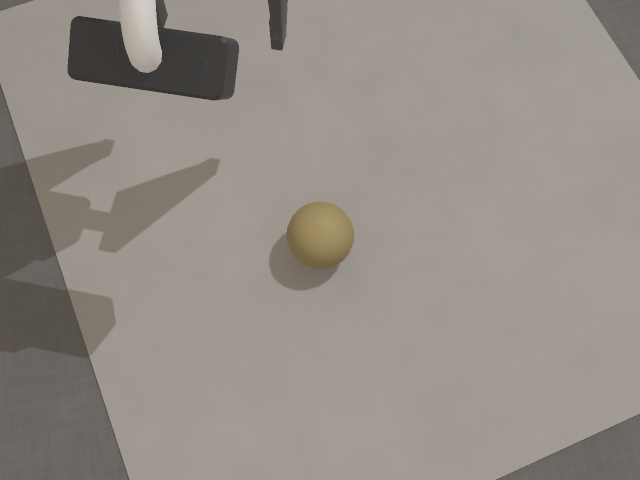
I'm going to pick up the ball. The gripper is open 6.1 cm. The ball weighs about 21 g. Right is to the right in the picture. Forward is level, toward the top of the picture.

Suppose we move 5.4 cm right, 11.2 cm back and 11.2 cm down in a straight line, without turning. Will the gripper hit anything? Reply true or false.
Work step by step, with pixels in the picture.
Path of the gripper's tip: (219, 32) to (316, 288)
Height above the table: 9.5 cm to -1.7 cm
After 9.6 cm, a finger hits the ball at (327, 203).
Answer: true
